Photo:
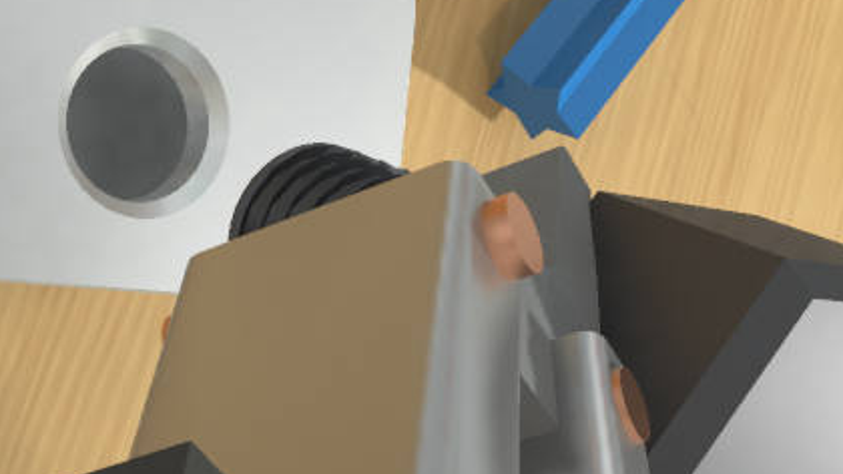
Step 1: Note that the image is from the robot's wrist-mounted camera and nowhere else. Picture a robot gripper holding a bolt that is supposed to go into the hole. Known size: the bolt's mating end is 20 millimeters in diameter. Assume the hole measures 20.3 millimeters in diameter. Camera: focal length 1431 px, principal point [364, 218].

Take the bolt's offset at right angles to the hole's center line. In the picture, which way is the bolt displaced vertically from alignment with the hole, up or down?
Down

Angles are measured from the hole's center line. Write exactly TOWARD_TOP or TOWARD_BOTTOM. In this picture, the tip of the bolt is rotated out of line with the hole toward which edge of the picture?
TOWARD_TOP

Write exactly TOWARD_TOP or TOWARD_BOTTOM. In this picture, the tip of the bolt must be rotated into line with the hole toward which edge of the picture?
TOWARD_BOTTOM

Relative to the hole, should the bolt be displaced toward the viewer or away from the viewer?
Away from the viewer

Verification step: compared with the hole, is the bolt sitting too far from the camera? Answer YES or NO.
NO
